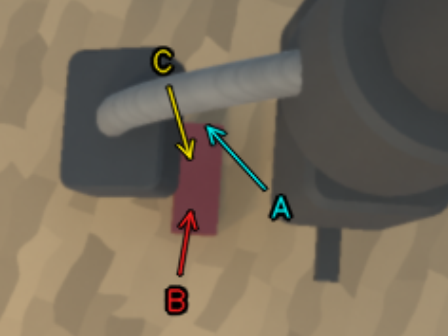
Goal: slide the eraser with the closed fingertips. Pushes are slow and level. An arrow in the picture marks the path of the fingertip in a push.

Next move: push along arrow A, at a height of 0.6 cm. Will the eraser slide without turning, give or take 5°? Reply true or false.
false
